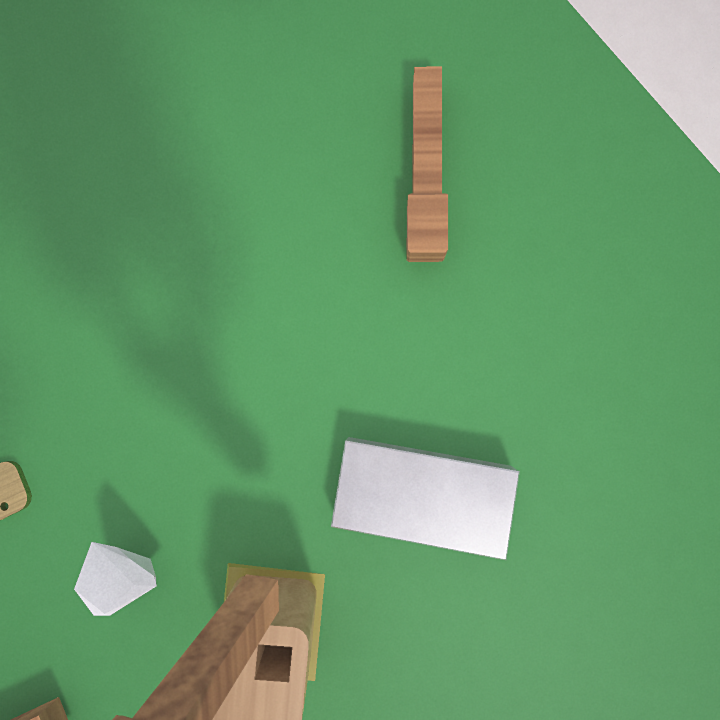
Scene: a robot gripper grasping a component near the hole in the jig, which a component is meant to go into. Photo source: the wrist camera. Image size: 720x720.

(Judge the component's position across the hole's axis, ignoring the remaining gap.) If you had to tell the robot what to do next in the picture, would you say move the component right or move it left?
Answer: I'd say move it right.
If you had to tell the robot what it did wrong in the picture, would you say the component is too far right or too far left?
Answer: I'd say it's too far left.
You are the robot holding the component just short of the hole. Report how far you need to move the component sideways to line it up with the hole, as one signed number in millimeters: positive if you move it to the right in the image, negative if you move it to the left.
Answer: +11.4 mm
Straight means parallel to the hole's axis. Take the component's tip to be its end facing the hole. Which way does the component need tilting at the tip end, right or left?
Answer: Left
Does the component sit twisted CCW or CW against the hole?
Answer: It sits twisted 3° CCW.
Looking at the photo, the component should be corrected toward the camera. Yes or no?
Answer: No
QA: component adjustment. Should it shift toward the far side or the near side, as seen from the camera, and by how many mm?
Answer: Far side, 23.3 mm
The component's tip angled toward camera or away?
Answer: toward
